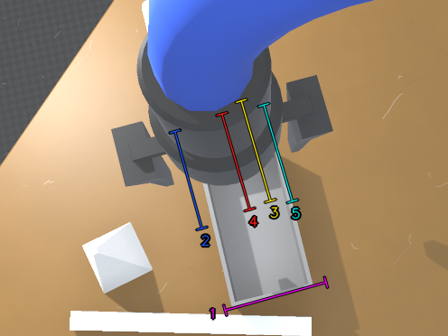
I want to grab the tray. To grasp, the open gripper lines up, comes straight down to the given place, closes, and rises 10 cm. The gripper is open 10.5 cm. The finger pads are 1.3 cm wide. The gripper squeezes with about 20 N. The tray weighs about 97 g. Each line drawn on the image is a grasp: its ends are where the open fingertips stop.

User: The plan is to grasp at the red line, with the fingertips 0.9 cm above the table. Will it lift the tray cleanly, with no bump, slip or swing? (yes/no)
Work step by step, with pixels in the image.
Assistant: Open fingertips: [221, 114] and [249, 209]
Way in: clear.
The fingers overlap it by 3.7 cm from their tips.
Width at the pads: 0.4 cm
Once gripped, the pads press on it head-on.
Weight: about 97 g
Center of mass: [255, 227], 7.0 cm horizontally from the middle of where it's gripped
The pads can hold that.
Answer: yes
